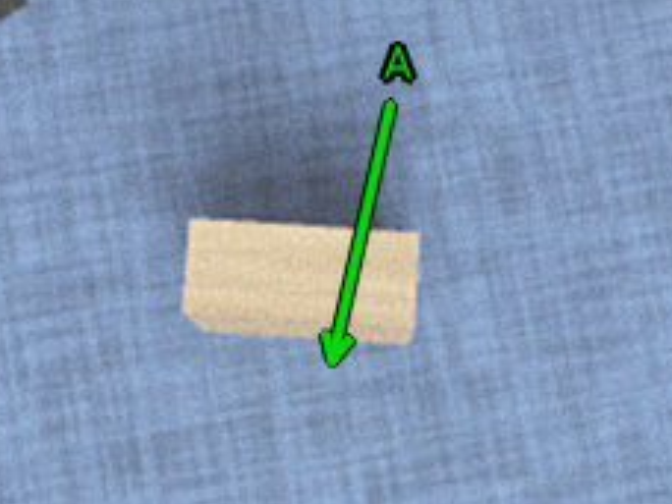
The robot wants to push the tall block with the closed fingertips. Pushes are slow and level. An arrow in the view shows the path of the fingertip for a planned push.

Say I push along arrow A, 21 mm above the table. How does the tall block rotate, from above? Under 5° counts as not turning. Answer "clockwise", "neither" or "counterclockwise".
clockwise

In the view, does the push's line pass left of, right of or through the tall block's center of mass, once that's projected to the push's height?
Right of it

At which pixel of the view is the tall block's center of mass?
[305, 285]

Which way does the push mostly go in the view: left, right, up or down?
down

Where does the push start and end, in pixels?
From [390, 104] to [332, 360]
